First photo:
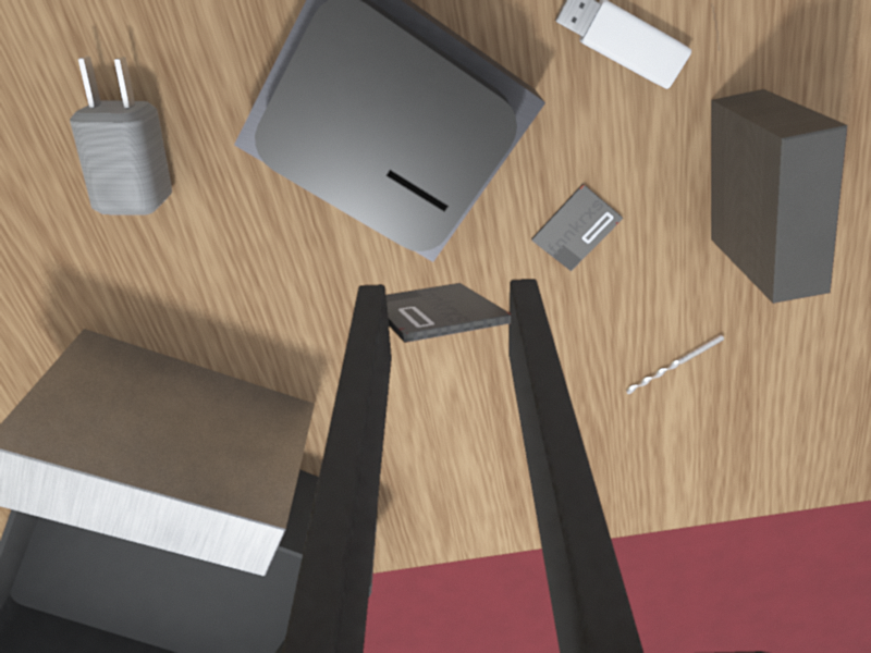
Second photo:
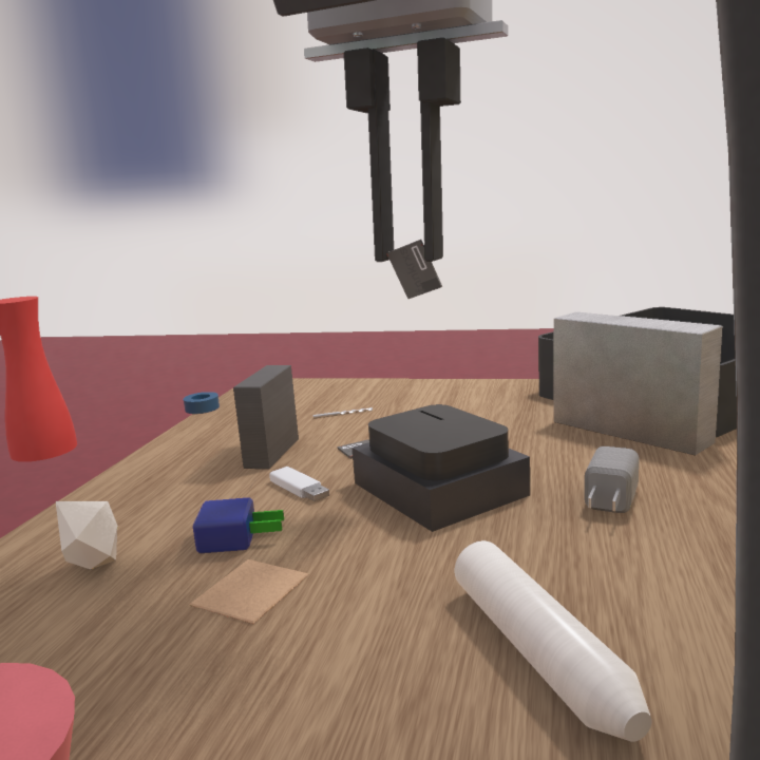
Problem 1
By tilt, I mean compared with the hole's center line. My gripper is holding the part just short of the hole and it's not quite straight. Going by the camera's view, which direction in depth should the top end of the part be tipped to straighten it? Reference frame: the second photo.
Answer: Away from the camera
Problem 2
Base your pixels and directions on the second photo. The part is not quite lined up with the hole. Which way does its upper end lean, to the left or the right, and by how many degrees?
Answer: To the left, 21°
